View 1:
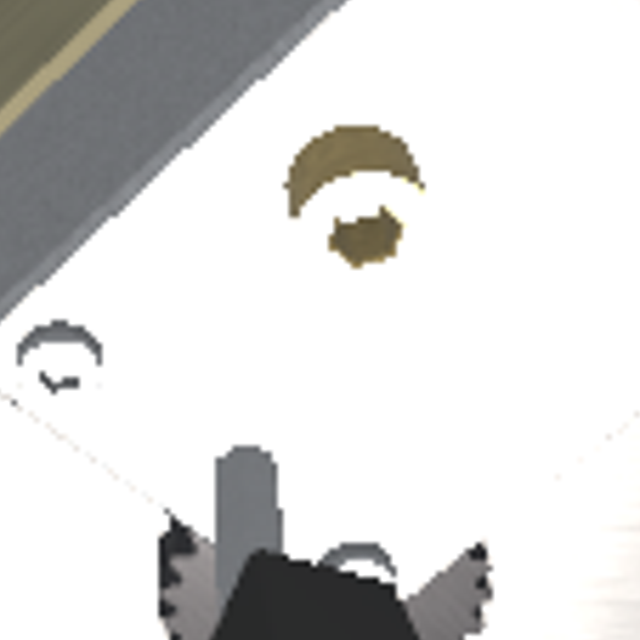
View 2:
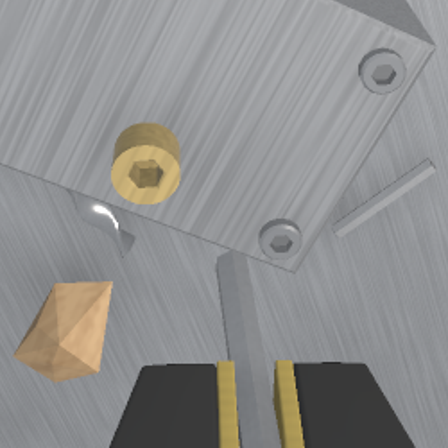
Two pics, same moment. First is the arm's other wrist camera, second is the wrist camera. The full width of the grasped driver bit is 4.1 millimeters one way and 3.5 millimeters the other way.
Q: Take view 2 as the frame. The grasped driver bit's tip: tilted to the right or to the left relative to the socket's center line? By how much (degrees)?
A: 3° left
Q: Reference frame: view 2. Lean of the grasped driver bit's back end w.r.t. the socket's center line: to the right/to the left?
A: Right
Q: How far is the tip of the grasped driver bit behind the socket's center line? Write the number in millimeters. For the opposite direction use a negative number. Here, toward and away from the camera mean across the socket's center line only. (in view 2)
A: 5.3
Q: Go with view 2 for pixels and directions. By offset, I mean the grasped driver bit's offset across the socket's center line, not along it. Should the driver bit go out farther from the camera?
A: No
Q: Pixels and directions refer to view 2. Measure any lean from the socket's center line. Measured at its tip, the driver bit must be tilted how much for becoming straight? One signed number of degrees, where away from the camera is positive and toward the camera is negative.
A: +2°
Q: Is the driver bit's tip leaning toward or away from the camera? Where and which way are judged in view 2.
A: It's leaning toward the camera.
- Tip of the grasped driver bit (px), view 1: (246, 465)
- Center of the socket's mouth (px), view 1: (366, 235)
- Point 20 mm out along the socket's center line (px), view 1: (424, 457)
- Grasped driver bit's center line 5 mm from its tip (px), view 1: (249, 529)
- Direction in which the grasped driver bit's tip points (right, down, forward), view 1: [0.00, -0.46, 0.89]
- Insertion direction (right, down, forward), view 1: [-0.06, -0.43, 0.90]
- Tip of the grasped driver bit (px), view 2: (230, 261)
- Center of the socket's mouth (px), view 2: (145, 175)
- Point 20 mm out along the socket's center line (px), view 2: (139, 279)
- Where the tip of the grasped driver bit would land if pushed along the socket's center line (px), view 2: (226, 208)
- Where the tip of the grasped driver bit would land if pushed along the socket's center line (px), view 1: (230, 348)
